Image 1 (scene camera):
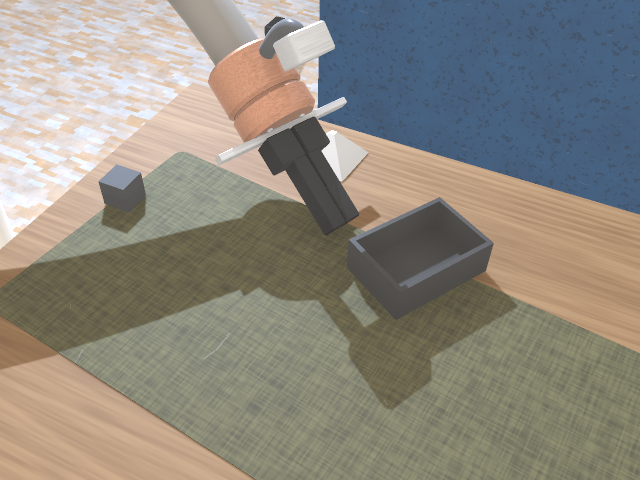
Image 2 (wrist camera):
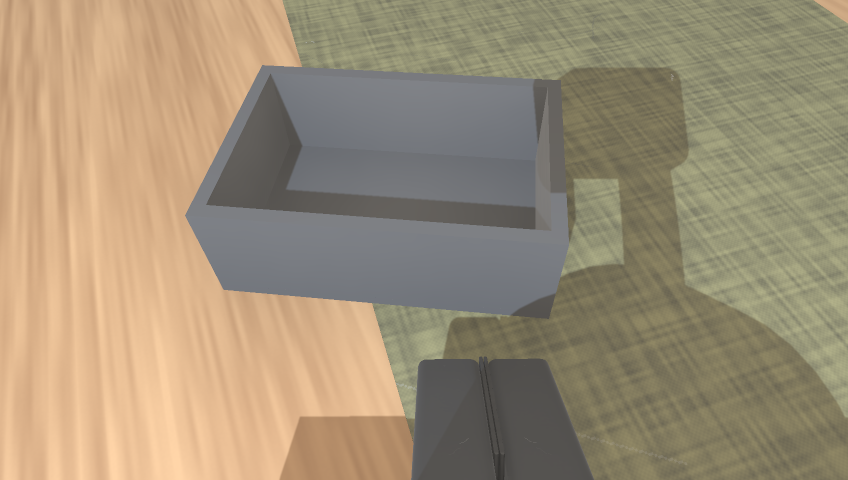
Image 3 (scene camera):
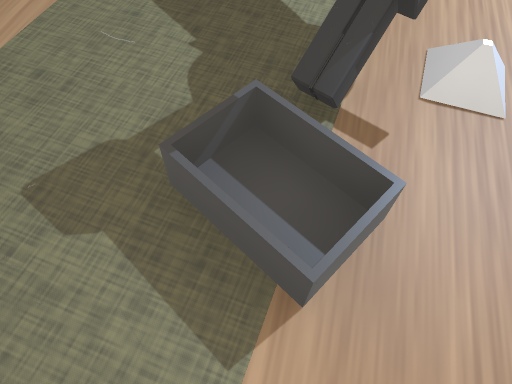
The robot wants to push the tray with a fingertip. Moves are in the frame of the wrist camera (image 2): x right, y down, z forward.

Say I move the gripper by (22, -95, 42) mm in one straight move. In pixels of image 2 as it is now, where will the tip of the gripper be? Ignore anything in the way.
(541, 46)

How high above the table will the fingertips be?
41 mm

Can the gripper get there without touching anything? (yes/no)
no
